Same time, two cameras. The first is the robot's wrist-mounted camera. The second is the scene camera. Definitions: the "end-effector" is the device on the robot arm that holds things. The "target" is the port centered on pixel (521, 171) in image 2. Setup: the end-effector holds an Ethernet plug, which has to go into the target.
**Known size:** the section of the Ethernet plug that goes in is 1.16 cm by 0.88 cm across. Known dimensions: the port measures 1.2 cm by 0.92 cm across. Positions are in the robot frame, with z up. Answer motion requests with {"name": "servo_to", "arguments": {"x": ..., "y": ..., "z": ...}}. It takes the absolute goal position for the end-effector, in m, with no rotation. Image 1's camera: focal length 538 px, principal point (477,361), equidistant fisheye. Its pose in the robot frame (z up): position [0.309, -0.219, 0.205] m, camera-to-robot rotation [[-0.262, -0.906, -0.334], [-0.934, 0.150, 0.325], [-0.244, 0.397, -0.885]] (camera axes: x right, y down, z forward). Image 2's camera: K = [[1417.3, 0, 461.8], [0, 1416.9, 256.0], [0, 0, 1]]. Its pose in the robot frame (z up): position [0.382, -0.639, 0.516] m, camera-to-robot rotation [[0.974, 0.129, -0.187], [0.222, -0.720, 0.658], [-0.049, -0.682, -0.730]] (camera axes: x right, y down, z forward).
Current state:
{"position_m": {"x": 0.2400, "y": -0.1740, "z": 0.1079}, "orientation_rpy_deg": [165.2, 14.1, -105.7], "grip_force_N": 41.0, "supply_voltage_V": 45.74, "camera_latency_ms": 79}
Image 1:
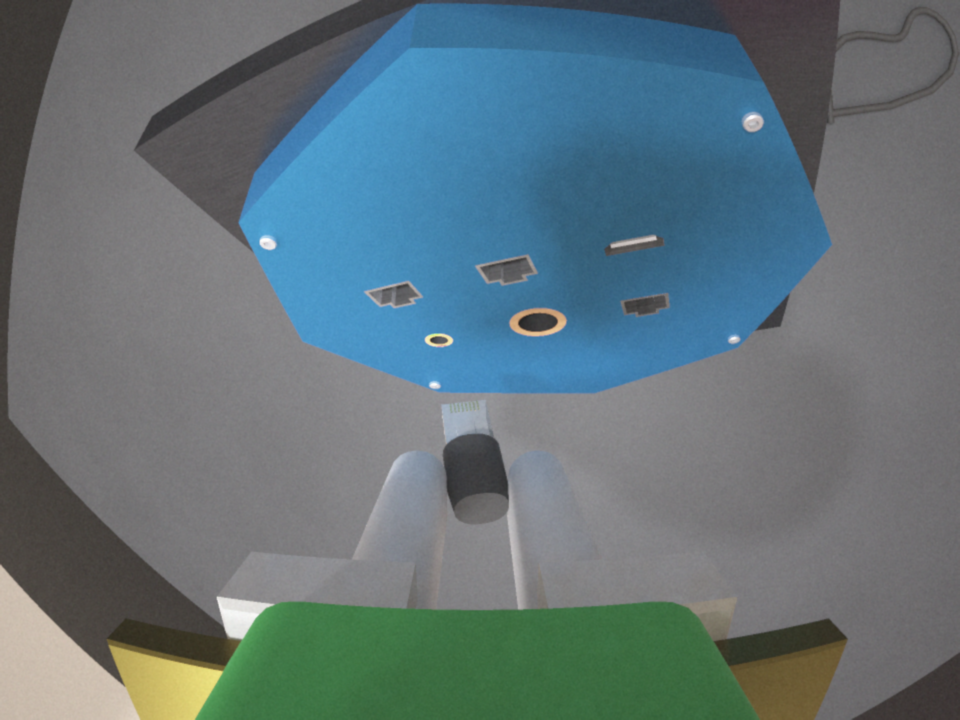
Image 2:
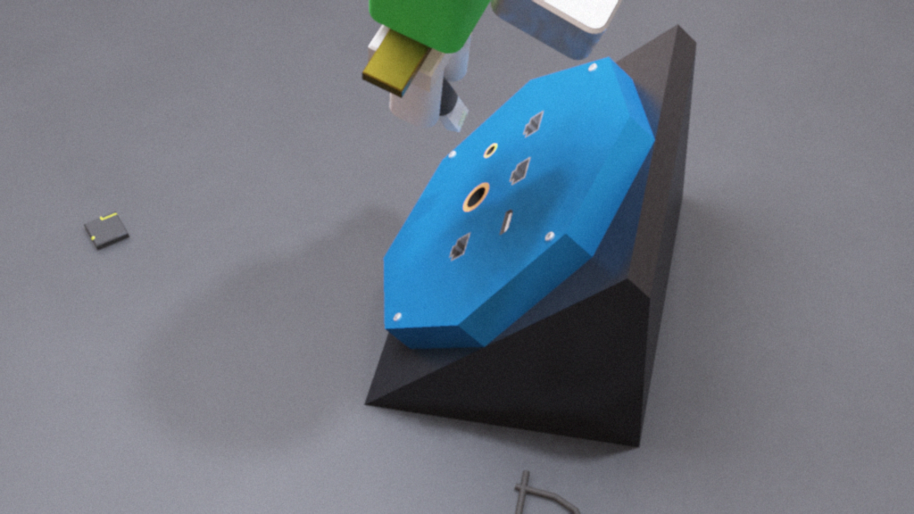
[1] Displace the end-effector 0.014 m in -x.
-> {"name": "servo_to", "arguments": {"x": 0.2260, "y": -0.1740, "z": 0.1079}}
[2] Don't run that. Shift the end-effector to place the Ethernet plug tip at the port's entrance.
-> {"name": "servo_to", "arguments": {"x": 0.2728, "y": -0.1925, "z": 0.0987}}
